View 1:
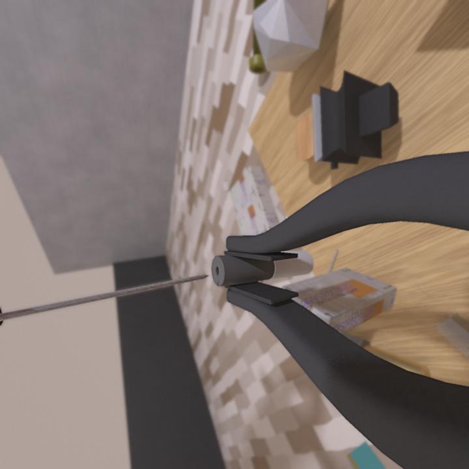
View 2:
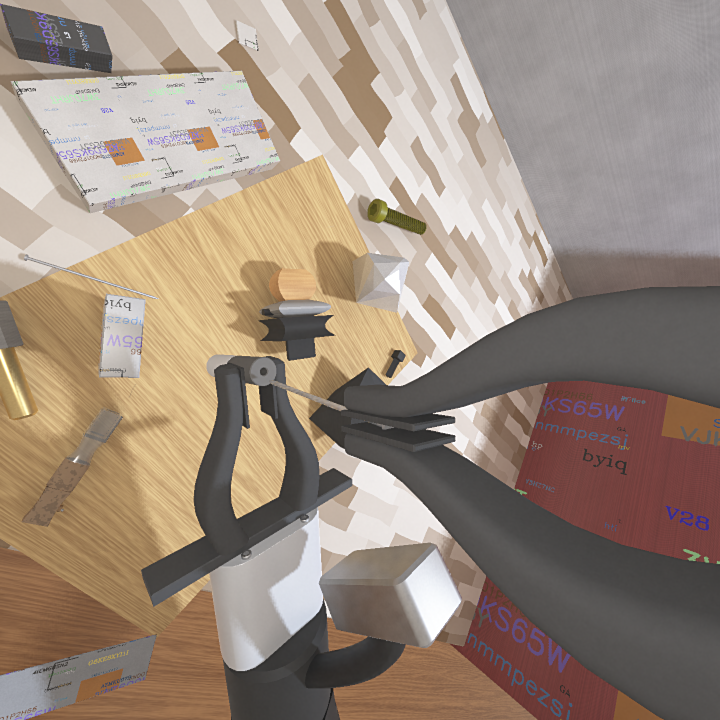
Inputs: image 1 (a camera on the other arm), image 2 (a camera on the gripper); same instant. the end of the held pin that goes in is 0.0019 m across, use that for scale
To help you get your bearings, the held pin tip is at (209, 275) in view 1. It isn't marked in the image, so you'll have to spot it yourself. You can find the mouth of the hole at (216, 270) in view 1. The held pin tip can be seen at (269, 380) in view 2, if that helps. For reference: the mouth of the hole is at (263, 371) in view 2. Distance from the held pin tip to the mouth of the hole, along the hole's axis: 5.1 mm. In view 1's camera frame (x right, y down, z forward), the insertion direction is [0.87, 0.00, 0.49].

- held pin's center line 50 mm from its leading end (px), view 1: (46, 308)
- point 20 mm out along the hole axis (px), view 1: (169, 275)
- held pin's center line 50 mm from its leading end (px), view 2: (337, 406)
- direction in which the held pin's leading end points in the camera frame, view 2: [-0.66, -0.11, 0.74]
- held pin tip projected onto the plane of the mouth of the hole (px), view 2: (263, 380)
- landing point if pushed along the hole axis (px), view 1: (220, 274)
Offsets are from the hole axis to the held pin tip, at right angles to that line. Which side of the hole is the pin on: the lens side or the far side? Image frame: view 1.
the lens side
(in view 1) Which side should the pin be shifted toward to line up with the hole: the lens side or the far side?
the far side
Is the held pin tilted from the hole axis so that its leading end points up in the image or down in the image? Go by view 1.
up
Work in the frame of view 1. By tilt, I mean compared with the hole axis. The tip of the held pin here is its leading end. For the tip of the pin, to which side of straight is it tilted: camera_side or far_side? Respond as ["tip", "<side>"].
["tip", "far_side"]
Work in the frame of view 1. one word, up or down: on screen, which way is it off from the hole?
down
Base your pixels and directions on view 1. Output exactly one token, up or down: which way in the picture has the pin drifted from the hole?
down
